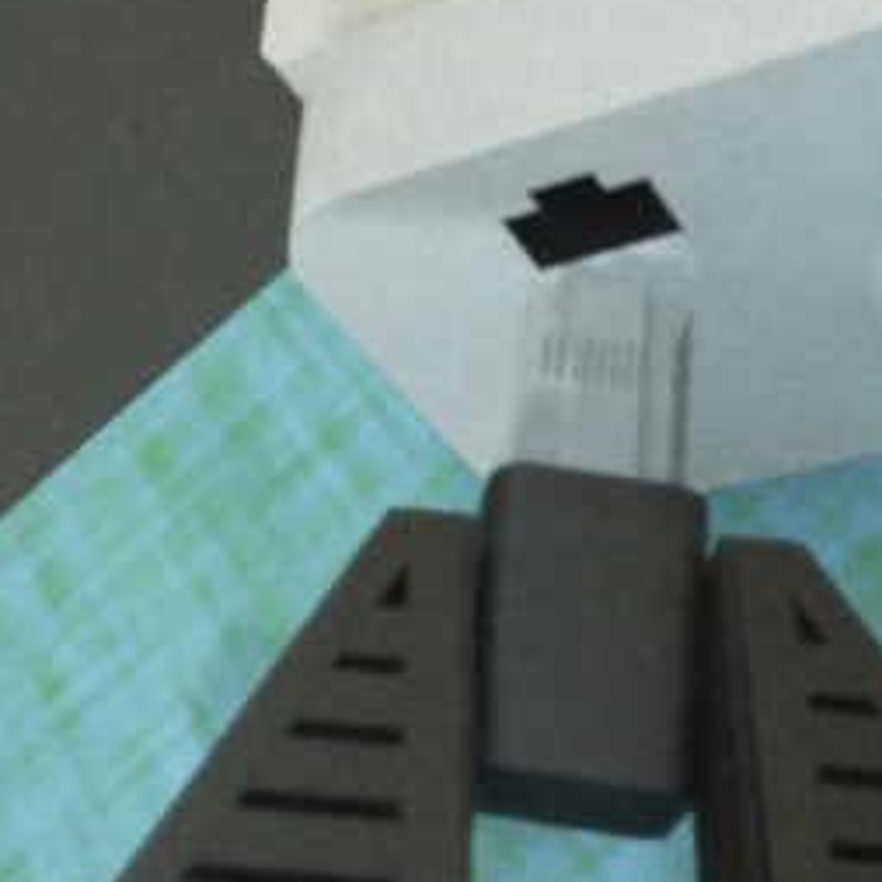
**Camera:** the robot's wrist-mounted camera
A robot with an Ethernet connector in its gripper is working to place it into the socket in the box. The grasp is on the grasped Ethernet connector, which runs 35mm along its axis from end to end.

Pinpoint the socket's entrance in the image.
(591, 225)
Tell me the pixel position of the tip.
(604, 312)
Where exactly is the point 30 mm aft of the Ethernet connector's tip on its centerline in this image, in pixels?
(572, 722)
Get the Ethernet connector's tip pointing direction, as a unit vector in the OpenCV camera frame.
[0.15, -0.85, 0.51]
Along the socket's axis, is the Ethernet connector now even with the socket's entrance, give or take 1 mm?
No
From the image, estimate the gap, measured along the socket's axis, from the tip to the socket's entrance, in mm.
8 mm
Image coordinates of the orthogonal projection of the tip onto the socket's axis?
(593, 314)
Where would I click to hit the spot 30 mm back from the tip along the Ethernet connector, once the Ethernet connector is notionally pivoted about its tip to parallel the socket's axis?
(611, 699)
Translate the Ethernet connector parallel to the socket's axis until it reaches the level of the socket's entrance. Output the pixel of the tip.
(602, 223)
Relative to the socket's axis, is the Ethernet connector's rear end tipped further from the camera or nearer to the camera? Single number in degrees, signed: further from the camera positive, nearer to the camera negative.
9
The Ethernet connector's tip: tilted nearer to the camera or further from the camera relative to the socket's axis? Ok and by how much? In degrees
Nearer, 9°
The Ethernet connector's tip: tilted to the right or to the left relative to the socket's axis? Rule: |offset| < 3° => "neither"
Right
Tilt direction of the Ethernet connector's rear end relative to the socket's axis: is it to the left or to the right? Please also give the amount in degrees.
Left, 5°
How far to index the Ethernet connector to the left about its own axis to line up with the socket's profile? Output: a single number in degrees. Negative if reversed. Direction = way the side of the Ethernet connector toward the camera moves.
34
